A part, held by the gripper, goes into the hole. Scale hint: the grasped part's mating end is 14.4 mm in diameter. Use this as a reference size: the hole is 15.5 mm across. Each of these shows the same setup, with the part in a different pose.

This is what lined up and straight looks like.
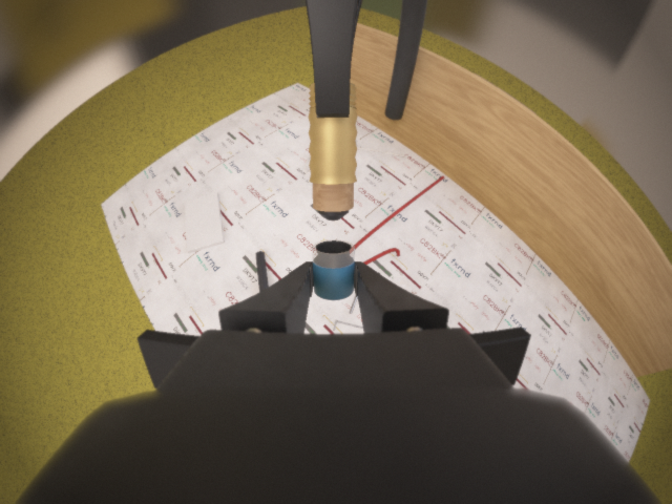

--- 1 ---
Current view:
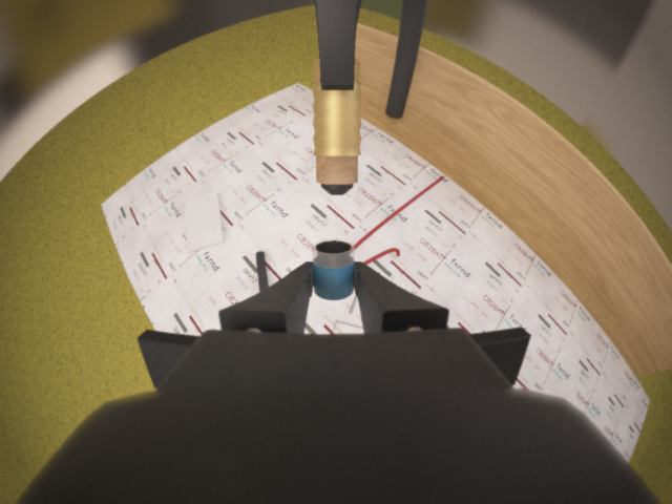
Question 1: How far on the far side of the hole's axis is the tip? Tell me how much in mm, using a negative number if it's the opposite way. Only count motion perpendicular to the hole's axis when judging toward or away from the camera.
0

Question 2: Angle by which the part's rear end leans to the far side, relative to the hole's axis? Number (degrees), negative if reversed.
1

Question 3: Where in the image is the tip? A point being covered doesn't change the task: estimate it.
(337, 194)

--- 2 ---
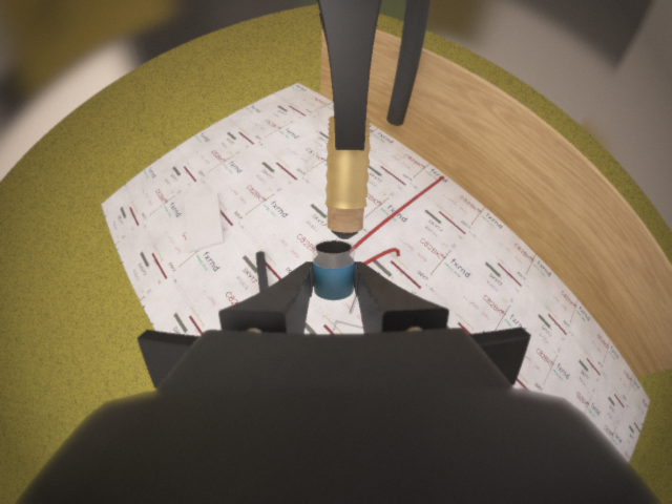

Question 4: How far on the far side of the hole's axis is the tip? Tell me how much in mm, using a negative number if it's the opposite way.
13

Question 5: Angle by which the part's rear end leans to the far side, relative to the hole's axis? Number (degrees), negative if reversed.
0

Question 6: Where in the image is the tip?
(344, 237)

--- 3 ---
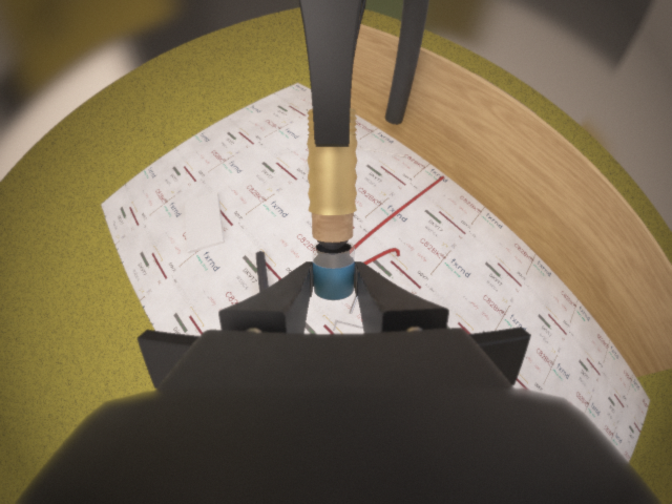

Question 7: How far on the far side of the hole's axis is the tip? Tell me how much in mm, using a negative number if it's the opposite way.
-5

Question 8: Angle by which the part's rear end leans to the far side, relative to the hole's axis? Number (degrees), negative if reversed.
0

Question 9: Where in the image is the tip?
(332, 247)

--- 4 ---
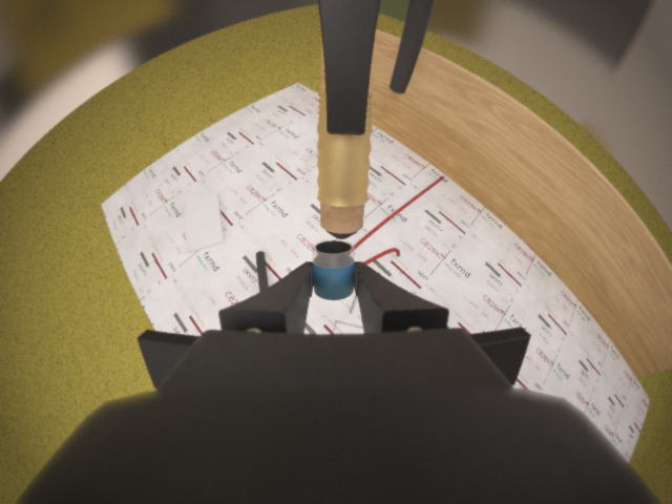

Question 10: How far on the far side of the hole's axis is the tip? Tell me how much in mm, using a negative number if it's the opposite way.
-8

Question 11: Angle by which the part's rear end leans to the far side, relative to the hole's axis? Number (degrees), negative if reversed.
-7

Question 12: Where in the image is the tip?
(341, 236)

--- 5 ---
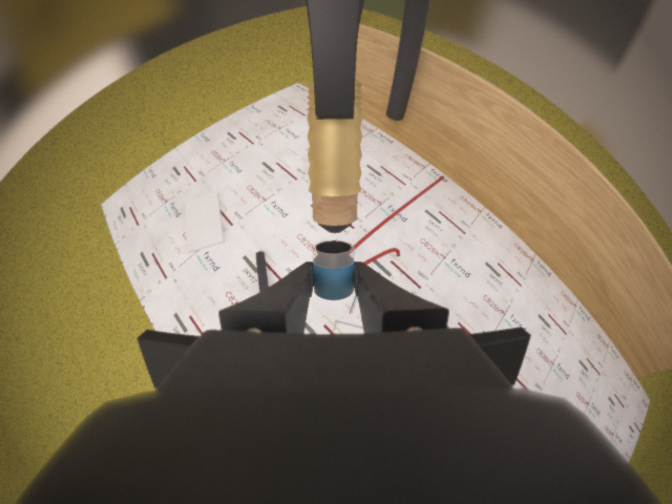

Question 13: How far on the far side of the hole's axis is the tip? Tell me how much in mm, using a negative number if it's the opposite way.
-11

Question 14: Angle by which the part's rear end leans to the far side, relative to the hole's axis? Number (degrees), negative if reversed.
-4

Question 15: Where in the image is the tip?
(334, 230)

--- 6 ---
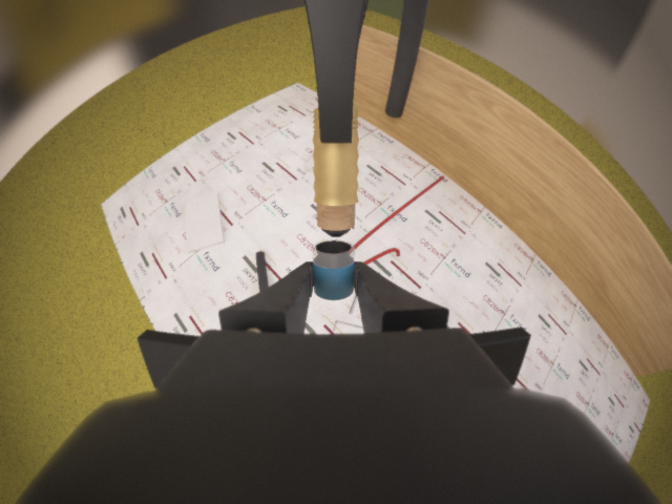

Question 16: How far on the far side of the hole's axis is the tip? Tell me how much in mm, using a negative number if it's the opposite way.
7

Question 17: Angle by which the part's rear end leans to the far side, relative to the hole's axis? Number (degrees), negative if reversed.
-2

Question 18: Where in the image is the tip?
(336, 235)

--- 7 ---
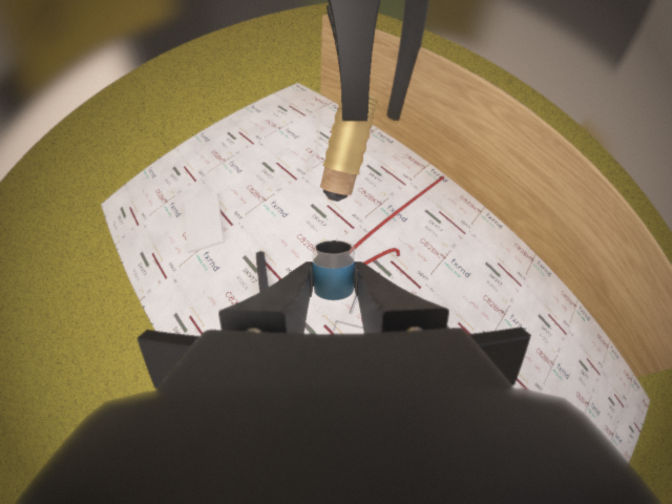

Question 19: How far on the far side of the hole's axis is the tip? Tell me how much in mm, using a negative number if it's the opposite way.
31

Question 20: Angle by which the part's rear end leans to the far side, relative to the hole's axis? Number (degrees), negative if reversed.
-1

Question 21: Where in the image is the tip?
(333, 199)
